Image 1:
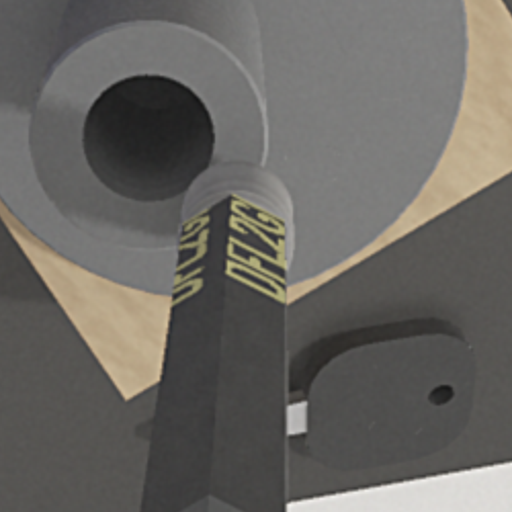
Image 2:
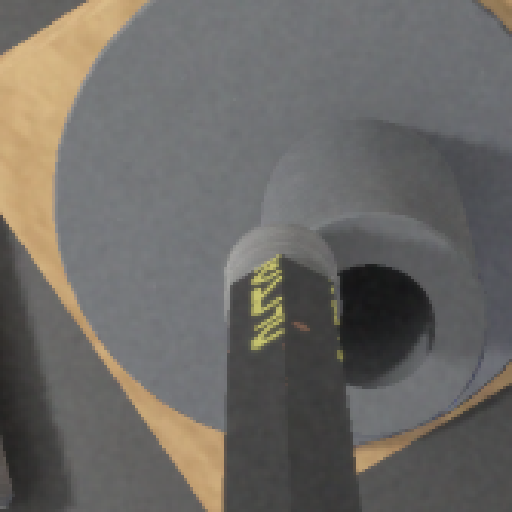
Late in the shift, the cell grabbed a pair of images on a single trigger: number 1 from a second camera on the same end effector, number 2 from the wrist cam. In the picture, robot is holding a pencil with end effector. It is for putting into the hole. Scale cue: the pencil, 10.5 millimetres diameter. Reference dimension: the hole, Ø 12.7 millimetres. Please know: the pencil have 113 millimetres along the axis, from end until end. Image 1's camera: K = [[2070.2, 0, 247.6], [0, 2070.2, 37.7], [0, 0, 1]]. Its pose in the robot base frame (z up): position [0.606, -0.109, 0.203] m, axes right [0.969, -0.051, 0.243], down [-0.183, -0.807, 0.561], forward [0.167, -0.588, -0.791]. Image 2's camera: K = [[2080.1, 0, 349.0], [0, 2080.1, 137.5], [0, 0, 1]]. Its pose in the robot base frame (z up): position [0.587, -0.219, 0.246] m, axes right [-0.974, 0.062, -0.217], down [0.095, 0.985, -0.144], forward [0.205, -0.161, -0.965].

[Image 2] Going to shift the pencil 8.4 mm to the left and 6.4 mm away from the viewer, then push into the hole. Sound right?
No. That move goes the wrong way. Move the pencil 8.4 mm to the right and 6.4 mm away from the viewer. Then slide it straight in.
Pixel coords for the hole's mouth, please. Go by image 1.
(148, 138)
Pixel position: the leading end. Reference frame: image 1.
(237, 210)
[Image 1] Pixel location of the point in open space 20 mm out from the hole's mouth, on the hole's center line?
(141, 202)
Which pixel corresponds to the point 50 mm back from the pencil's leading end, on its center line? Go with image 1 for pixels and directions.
(222, 426)
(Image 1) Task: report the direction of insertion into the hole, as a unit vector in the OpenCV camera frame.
[-0.01, -0.23, 0.97]
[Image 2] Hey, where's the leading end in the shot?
(281, 272)
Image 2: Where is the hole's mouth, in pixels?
(370, 327)
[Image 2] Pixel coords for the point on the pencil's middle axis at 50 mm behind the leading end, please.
(290, 483)
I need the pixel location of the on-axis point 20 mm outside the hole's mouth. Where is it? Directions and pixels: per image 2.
(375, 401)
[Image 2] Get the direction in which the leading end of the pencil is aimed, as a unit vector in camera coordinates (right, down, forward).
[-0.04, -0.23, 0.97]
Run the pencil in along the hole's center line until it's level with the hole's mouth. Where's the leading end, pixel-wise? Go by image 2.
(281, 263)
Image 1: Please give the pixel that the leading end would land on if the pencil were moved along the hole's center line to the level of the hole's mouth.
(237, 201)
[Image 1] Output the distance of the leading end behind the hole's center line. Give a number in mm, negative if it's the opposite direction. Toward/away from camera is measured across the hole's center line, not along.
6.0
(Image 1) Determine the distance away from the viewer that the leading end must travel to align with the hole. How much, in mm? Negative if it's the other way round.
-6.0
